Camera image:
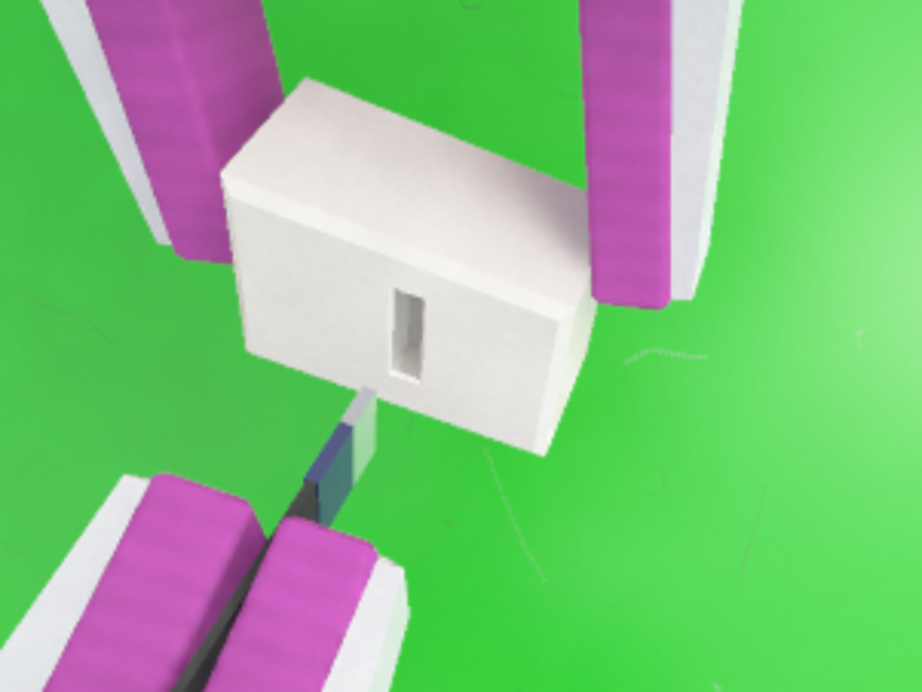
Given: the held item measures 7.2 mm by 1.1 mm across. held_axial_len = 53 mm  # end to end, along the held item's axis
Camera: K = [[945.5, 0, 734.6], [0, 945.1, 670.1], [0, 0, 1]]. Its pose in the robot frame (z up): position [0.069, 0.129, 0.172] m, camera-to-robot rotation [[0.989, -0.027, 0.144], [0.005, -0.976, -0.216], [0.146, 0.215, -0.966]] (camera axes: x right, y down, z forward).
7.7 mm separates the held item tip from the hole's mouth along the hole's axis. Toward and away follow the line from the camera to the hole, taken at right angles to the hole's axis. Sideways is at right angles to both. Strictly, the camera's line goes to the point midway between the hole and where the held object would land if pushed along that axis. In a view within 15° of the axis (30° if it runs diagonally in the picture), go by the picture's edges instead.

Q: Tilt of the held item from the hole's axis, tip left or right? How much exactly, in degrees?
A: 1° right
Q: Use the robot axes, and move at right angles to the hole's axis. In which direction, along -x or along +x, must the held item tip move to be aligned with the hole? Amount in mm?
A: 1 mm +x
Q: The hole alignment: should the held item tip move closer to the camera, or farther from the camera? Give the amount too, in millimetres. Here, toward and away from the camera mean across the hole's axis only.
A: 2 mm closer
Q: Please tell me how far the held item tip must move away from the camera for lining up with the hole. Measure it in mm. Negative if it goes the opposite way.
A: -2
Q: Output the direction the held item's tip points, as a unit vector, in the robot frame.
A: [0.31, 0.68, -0.66]
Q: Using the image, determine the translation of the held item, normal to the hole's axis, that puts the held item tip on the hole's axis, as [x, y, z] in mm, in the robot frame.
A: [0.6, 1.5, 1.7]
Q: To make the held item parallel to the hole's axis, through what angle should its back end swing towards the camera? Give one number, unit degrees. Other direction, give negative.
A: +2
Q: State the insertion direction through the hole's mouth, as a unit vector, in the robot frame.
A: [0.26, 0.67, -0.69]
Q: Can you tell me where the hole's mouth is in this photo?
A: (406, 338)
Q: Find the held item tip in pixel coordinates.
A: (368, 420)
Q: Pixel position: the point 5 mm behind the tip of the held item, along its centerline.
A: (341, 463)
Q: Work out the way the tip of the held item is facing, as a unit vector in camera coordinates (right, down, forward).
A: [0.21, -0.82, 0.54]
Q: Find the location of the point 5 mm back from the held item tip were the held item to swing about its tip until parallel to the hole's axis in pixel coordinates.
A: (344, 463)
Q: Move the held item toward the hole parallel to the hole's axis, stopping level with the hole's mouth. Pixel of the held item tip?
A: (403, 359)
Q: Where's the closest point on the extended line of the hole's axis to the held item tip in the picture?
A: (370, 399)
